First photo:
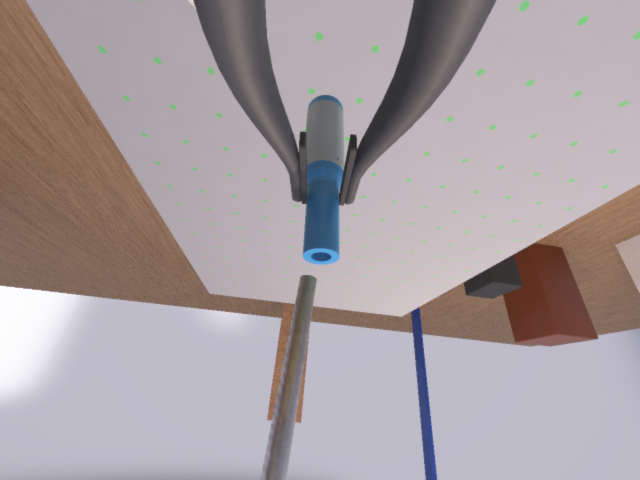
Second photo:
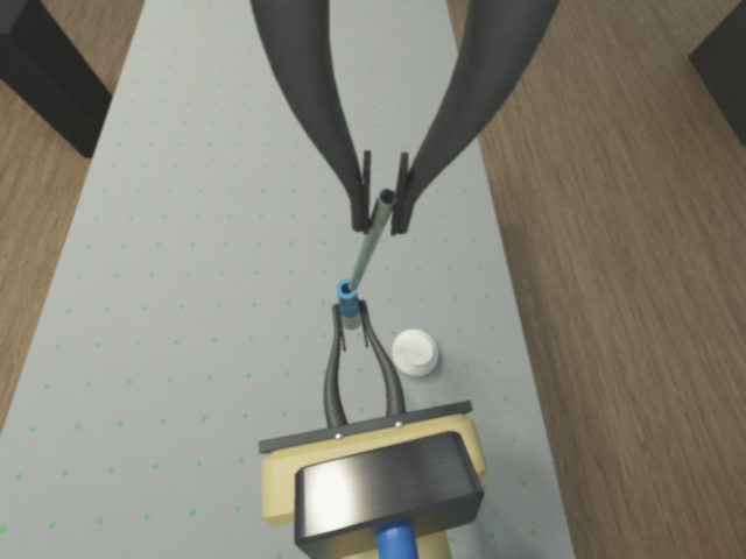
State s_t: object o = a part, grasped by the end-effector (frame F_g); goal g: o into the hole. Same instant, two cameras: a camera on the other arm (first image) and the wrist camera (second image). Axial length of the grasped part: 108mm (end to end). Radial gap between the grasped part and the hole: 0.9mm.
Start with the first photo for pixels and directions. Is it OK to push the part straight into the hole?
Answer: Not yet. Swing the part's tail end 6° to the right and 7° further from the camera, pivoting on its leading end. Shift the part 4 mm to the right and 3 mm further from the camera. Then push it straight in.
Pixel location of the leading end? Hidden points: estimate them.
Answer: [308, 279]
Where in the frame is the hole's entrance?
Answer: [321, 256]
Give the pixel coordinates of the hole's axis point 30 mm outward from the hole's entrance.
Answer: [318, 343]
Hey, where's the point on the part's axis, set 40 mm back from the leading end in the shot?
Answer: [284, 417]
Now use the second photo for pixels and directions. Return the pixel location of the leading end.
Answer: [353, 286]
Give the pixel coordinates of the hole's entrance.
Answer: [346, 288]
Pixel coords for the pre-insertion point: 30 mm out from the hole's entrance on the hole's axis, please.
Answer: [343, 270]
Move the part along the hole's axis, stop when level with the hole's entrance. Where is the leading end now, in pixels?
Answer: [353, 291]
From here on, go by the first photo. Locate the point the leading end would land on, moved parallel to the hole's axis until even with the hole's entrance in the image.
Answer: [309, 253]
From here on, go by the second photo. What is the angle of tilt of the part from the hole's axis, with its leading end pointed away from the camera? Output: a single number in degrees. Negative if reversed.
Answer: +7
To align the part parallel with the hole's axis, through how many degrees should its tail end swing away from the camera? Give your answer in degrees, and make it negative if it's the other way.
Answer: +7
